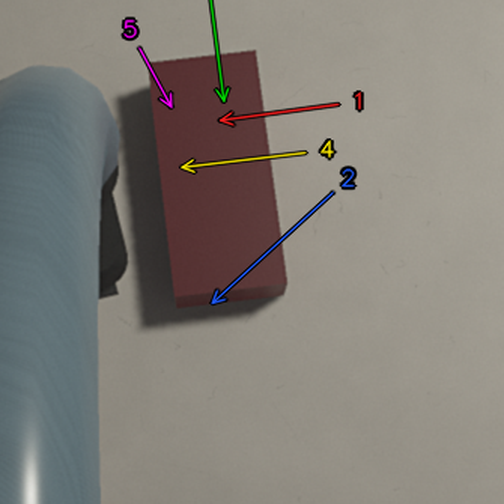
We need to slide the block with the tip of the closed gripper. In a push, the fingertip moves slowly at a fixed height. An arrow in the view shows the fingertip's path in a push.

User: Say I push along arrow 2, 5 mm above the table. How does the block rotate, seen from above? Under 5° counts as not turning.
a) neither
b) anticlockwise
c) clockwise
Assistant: c
